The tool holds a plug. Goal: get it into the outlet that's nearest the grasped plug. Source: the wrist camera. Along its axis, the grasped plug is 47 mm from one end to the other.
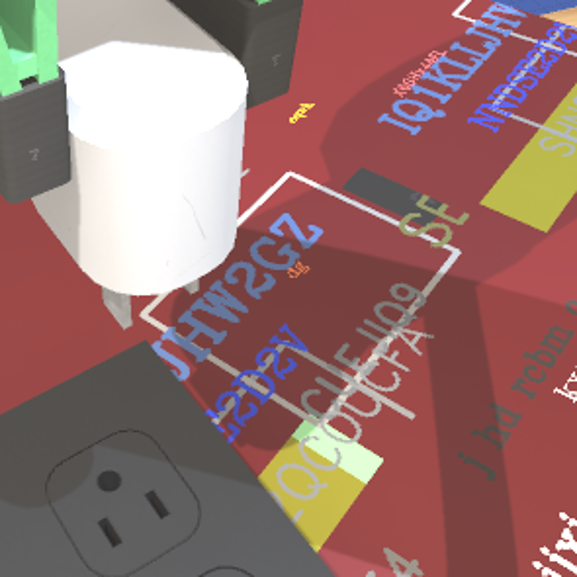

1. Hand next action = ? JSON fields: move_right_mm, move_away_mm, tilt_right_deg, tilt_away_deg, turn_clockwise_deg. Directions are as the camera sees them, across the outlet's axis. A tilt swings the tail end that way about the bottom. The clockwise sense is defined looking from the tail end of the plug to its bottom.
{"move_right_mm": -5.9, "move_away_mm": 2.2, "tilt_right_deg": 0, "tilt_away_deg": 3, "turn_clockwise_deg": 0}
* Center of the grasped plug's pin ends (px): (134, 277)
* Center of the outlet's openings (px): (121, 499)
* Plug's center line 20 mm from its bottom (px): (129, 193)
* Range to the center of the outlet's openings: 21.3 cm
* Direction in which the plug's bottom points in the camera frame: [0.06, 0.66, 0.75]
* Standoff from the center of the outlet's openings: 79.3 mm
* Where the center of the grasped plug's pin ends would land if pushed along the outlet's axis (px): (147, 506)
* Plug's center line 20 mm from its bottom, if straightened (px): (129, 188)
